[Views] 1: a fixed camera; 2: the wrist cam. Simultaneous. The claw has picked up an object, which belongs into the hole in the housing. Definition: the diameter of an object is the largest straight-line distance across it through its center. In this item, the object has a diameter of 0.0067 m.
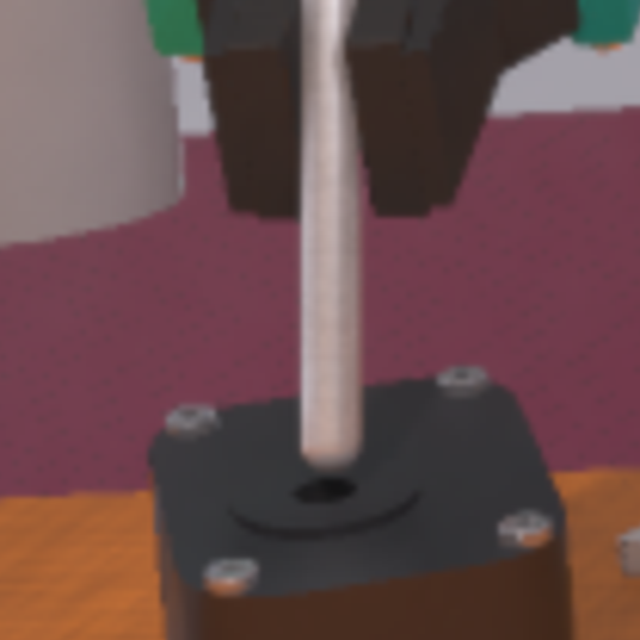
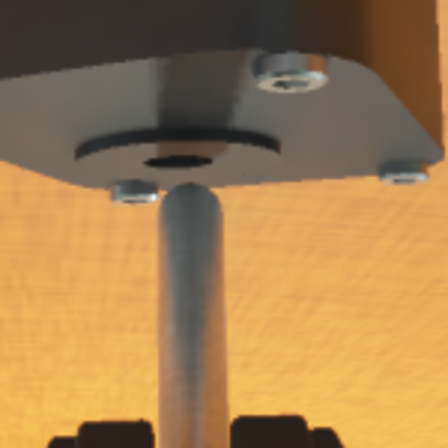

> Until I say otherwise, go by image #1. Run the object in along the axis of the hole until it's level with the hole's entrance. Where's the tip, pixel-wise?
(332, 494)
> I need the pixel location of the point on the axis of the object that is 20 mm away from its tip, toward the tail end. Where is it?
(331, 287)
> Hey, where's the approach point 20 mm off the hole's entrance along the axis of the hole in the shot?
(311, 318)
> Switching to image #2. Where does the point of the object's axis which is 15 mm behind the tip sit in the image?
(192, 320)
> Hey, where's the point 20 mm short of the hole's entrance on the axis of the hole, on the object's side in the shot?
(184, 359)
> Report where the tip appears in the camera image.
(189, 188)
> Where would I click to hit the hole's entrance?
(178, 162)
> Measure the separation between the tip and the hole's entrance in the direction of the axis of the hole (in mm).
2.5
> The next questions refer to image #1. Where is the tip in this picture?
(331, 472)
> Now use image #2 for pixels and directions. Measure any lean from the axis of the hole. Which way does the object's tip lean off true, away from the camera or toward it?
Away
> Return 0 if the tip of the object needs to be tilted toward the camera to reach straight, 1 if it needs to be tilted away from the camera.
0
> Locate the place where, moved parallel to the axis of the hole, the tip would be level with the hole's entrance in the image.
(189, 163)
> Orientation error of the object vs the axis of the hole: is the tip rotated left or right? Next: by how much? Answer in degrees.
0.6° right
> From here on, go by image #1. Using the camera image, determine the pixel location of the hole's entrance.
(325, 491)
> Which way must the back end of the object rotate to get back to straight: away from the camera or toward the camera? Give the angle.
Toward the camera, 21.3°
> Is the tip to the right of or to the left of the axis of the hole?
right
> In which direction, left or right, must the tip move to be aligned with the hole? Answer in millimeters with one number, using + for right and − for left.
-0.8
